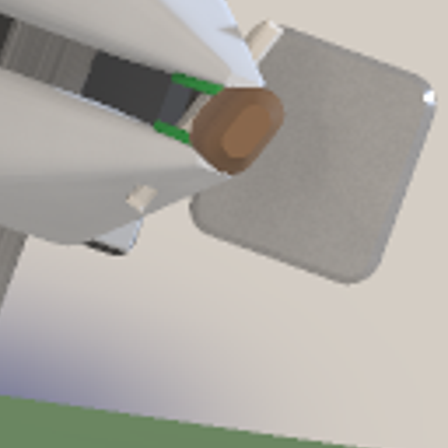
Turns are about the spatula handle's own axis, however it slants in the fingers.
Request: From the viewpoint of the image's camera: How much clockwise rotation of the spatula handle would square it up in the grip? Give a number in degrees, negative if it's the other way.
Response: -18
